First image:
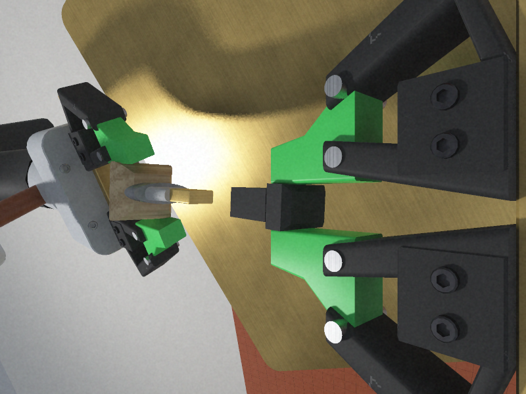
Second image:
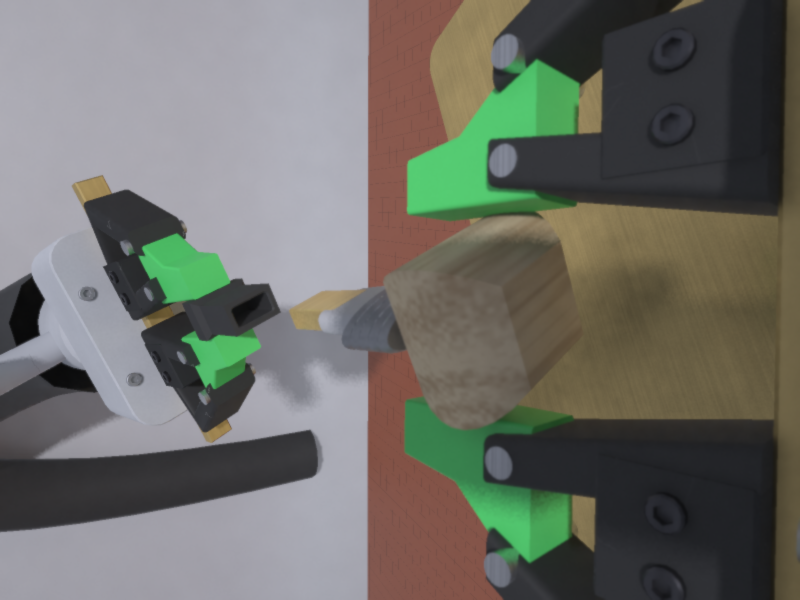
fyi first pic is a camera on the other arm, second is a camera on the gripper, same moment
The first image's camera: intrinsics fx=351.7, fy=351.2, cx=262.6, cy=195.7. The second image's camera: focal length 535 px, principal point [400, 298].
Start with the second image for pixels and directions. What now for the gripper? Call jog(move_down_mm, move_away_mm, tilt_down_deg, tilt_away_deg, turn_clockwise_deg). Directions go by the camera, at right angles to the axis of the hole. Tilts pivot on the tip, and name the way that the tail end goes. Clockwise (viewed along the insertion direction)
jog(0.1, -0.1, 0, 0, 0)
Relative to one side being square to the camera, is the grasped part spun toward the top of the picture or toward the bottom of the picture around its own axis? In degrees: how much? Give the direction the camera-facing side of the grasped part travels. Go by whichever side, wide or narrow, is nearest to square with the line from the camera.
27° down
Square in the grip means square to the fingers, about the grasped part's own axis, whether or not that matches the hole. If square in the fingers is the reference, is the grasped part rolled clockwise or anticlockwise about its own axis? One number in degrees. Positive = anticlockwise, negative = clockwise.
+25
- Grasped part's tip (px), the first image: [201, 197]
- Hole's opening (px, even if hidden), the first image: [248, 201]
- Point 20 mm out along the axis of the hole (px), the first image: [211, 197]
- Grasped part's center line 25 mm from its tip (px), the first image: [168, 193]
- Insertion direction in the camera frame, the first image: [0.69, 0.05, -0.73]
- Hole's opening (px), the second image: [253, 309]
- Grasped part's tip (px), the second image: [309, 309]
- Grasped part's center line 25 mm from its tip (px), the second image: [380, 310]
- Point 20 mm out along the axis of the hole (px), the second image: [293, 310]
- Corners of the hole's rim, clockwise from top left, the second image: [231, 309], [266, 291], [273, 309], [240, 328]
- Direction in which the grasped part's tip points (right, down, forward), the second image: [-0.68, 0.01, 0.73]
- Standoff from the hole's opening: 26.4 mm
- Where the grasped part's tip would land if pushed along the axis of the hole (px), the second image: [253, 308]
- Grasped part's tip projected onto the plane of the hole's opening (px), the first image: [249, 201]
